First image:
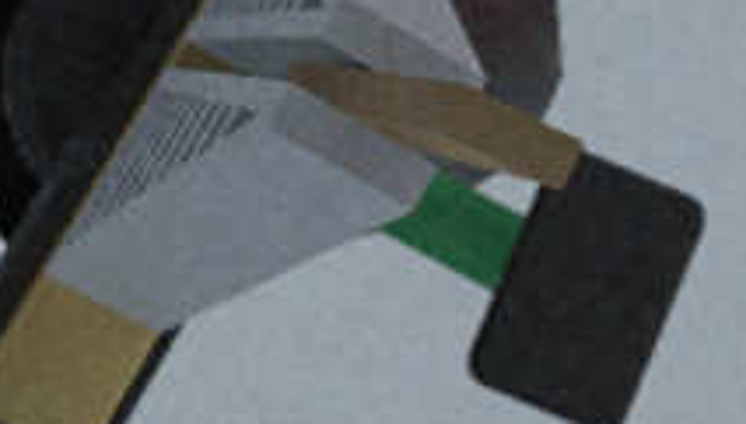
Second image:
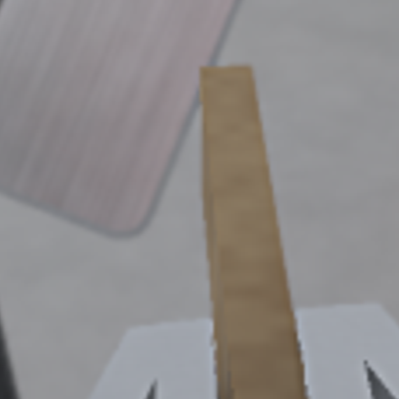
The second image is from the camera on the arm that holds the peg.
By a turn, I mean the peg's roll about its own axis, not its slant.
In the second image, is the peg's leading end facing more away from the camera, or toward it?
Away
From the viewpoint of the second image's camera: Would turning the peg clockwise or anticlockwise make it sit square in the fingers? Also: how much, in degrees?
Anticlockwise, 5.3 degrees
